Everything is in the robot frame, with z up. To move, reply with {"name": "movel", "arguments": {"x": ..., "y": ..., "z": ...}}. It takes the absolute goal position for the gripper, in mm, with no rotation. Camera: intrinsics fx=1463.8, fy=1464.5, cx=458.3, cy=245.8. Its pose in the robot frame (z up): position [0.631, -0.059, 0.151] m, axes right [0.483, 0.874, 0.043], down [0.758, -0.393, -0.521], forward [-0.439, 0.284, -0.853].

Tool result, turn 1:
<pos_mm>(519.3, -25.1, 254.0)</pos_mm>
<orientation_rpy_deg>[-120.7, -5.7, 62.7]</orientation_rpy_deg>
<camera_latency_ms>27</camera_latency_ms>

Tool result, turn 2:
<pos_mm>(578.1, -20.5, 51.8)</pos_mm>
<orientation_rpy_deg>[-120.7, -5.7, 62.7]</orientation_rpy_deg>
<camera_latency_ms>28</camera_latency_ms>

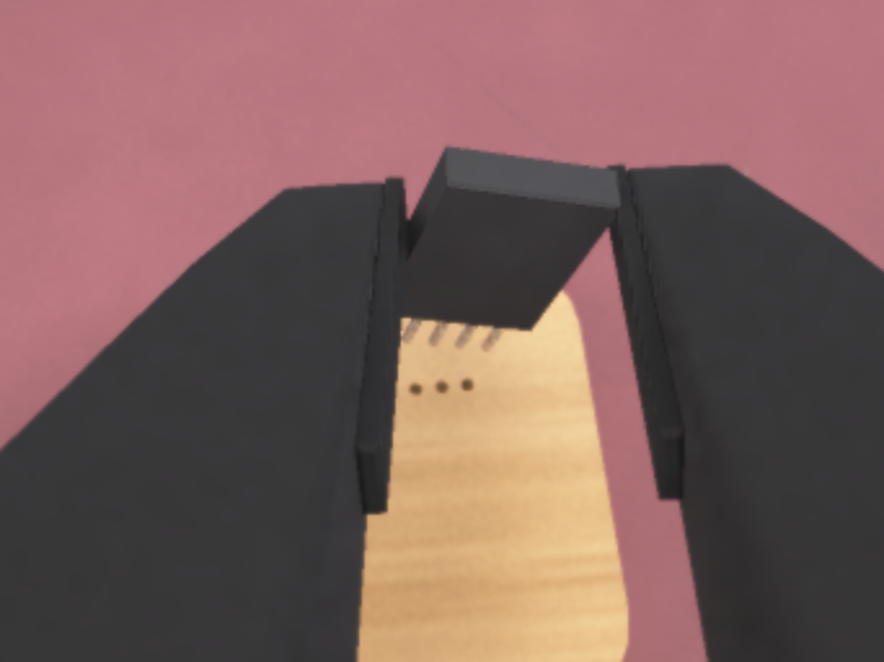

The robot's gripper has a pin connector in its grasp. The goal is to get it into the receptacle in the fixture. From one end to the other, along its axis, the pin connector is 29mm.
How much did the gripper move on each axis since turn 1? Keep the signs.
(58.8, 4.6, -202.2)
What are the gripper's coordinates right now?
(578.1, -20.5, 51.8)
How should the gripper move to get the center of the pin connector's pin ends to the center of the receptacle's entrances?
{"name": "movel", "arguments": {"x": 576.9, "y": -21.4, "z": 40.8}}
